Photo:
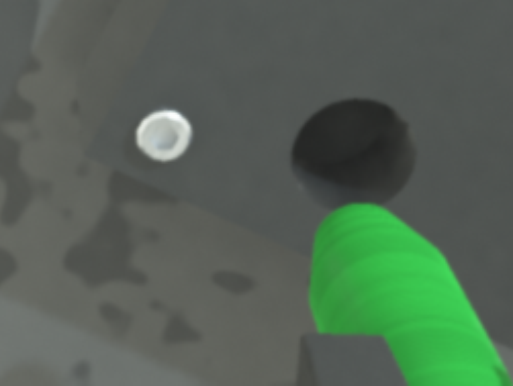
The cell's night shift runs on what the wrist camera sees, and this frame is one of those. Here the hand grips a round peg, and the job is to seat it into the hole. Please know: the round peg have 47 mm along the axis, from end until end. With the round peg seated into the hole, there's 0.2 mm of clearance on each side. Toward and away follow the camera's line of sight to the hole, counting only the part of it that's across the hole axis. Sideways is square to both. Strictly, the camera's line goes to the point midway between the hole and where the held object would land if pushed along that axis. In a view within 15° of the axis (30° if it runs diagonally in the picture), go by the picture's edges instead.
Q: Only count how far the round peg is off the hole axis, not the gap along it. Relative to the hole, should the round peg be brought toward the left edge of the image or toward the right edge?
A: It should be brought toward the right edge.
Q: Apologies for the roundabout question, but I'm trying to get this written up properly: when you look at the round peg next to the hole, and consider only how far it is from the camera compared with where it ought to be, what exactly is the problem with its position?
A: It's too far from the camera
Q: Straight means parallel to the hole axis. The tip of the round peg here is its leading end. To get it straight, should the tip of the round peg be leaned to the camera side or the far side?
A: Lean it 3° to the far side.
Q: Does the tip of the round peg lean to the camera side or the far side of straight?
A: It leans to the camera side, by 3°.
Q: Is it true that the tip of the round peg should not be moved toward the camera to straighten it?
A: Yes
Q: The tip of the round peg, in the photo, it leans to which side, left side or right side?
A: right
